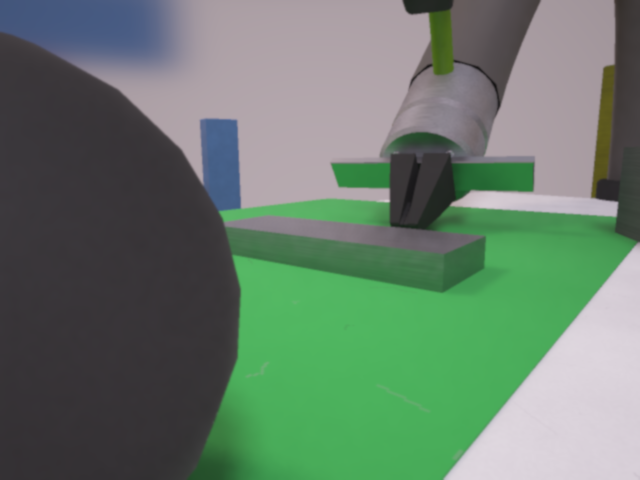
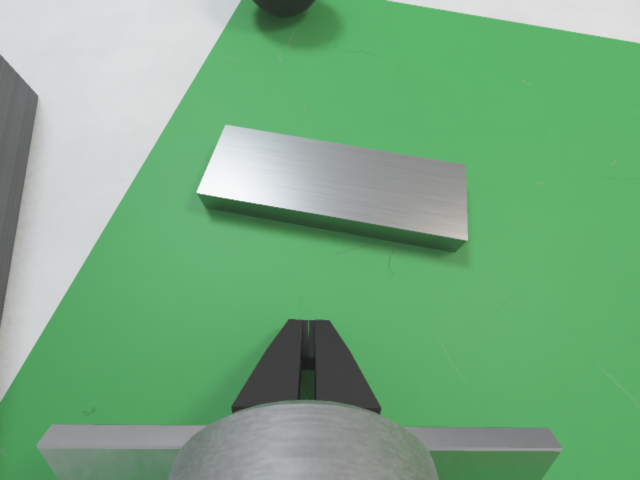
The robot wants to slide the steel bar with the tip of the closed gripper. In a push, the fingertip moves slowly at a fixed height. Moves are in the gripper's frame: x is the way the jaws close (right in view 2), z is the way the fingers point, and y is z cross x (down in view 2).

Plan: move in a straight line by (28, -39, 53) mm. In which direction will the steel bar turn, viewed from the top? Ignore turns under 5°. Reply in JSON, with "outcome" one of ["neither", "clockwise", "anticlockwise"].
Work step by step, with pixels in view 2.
The push goes from (308, 325) to (367, 195).
In view 2, it goes mostly up.
The center of mass is at (335, 186).
The push's line passes right of the center of mass.
Pushing up, right of the center of mass, turns it counterclockwise.
Answer: {"outcome": "anticlockwise"}
